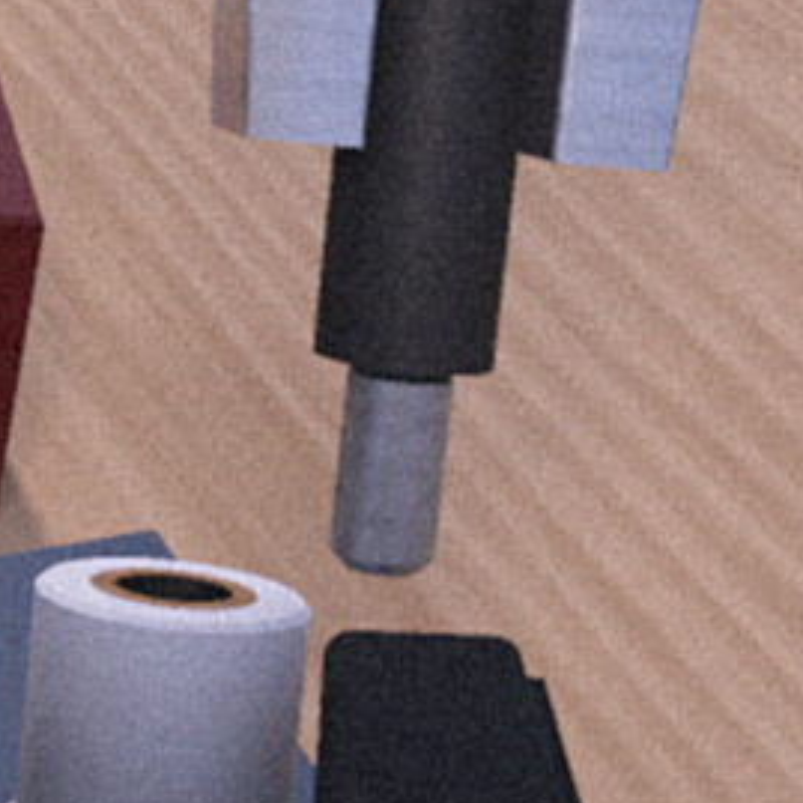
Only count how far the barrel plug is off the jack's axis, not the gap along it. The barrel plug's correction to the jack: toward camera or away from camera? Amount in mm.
Toward camera, 1.9 mm.
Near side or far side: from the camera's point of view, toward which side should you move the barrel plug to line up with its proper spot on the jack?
Near side
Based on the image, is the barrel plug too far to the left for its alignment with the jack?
No
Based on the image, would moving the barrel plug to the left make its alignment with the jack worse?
No
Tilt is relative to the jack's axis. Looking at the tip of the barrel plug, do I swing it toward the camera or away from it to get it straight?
Toward
